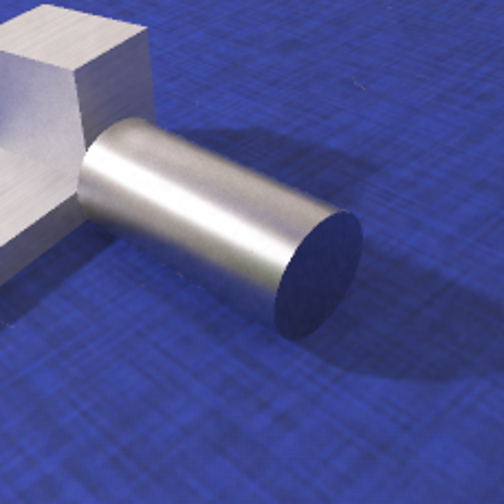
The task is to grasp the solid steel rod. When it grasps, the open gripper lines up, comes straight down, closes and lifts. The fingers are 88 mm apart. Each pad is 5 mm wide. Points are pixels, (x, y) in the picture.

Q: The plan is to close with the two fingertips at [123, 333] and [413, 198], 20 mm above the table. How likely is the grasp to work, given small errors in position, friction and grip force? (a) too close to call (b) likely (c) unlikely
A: a
